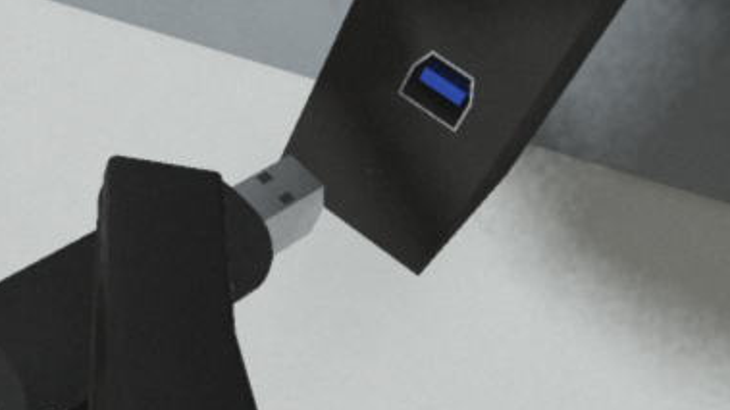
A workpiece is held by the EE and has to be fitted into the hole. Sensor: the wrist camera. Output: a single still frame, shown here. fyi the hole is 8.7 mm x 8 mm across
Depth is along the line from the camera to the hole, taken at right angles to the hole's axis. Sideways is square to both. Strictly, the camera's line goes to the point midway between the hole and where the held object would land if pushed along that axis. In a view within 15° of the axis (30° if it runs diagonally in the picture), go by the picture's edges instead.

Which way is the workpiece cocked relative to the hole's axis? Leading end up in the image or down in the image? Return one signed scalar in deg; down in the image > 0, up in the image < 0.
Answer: 9
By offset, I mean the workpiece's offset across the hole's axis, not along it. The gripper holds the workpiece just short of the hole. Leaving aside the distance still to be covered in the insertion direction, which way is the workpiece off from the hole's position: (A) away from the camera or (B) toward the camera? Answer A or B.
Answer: A
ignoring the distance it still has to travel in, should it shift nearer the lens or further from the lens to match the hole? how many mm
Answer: nearer the lens, 2 mm
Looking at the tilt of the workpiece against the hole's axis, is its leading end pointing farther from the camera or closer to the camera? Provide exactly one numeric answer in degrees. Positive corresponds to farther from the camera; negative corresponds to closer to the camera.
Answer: -3
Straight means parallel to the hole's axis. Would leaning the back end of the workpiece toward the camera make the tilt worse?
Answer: No
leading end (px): (298, 189)
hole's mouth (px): (439, 88)
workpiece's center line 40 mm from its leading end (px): (30, 347)
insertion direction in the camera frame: [0.59, -0.48, 0.64]
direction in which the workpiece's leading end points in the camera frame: [0.71, -0.39, 0.59]
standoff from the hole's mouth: 30 mm
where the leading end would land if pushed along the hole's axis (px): (415, 83)
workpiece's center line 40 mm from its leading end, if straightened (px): (76, 391)
